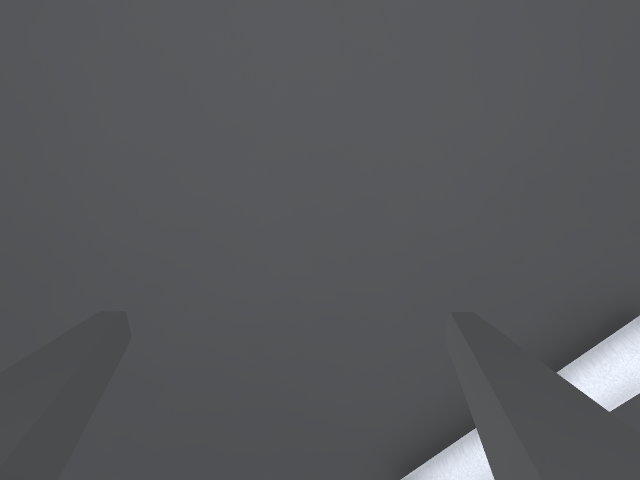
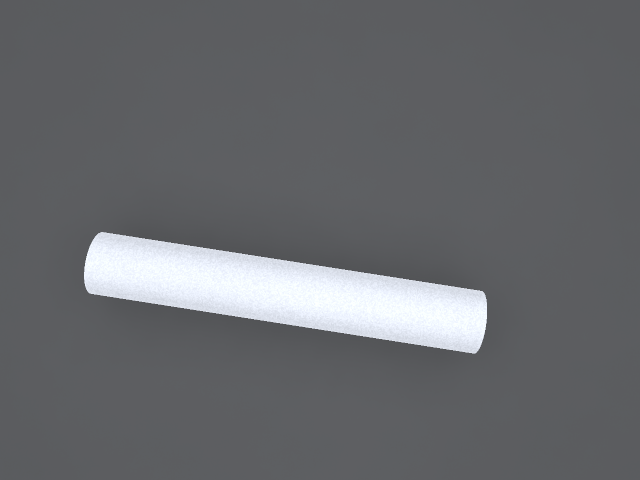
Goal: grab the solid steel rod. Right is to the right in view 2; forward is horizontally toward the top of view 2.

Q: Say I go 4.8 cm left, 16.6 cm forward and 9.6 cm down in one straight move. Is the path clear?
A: Yes
